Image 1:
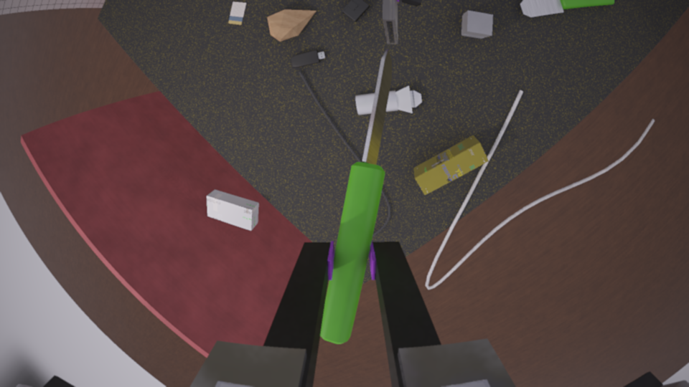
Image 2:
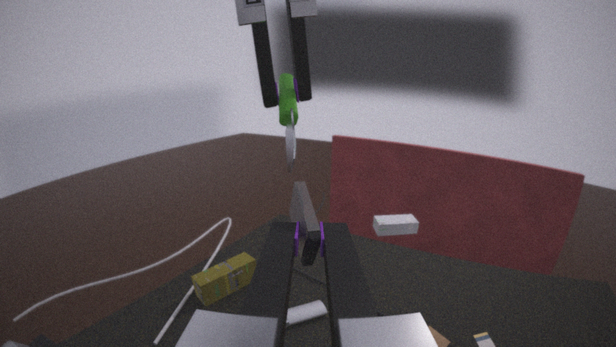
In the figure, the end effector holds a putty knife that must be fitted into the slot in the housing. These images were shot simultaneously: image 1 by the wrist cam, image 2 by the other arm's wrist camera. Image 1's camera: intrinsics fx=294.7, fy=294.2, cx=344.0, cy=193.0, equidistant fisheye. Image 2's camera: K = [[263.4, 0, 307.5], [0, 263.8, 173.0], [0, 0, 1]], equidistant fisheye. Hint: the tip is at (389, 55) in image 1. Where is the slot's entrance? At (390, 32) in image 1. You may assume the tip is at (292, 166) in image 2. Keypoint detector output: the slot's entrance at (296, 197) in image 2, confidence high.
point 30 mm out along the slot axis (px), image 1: (390, 83)
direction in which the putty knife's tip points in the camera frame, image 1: [0.19, -0.98, -0.02]
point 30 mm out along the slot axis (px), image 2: (287, 163)
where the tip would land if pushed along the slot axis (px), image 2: (298, 187)
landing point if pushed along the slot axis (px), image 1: (389, 24)
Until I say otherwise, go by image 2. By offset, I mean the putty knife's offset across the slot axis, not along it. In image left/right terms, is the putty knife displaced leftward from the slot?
No
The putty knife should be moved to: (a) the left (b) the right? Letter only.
a
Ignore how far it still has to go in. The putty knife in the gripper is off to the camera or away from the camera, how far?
To the camera, 7.7 mm.
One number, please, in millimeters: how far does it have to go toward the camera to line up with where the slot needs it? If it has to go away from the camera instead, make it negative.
-7.7 mm
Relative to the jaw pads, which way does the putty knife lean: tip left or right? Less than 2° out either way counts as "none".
left
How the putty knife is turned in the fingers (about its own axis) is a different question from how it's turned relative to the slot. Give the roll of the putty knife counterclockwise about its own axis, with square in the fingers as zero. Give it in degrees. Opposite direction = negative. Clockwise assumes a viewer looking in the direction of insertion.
16
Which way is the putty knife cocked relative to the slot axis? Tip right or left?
left
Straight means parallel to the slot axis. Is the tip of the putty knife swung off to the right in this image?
No.
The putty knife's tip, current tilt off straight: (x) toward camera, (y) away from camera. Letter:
x
